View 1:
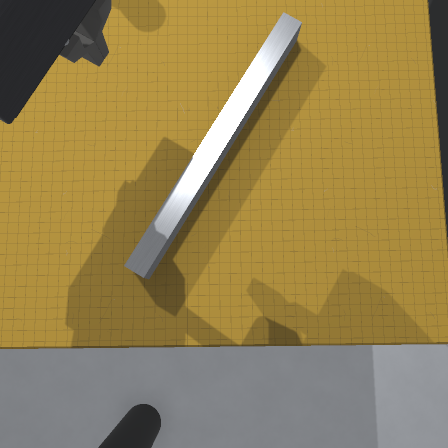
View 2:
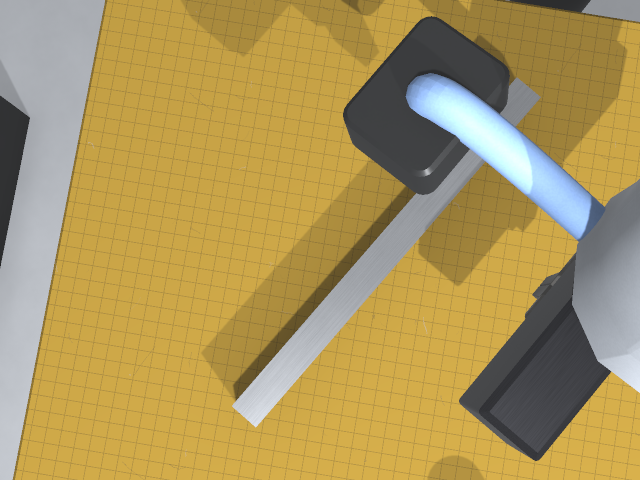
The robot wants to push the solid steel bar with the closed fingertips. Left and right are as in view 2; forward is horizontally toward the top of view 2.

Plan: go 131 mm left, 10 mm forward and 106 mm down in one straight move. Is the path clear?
Yes.
